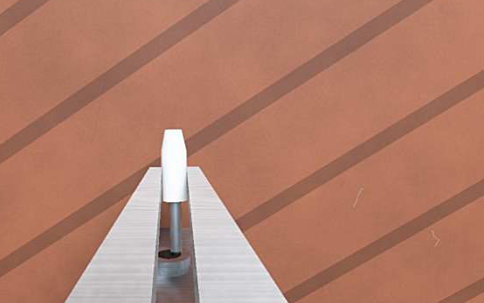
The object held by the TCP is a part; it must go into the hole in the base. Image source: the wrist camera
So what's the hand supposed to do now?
Tilt the part's back end 8 degrees towards the camera, pivoting on its tip. Shift the part 2.6 mm left and 4.9 mm away from the camera. Then guide it straight in.
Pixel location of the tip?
[176, 252]
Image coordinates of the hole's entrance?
[168, 254]
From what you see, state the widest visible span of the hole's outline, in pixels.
12 px
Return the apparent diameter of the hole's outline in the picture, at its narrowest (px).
4 px
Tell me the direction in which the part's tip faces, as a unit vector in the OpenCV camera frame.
[0.03, 0.99, 0.13]
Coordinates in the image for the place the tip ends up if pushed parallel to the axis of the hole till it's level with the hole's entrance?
[176, 259]
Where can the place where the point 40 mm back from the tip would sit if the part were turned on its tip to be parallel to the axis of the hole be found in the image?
[174, 136]
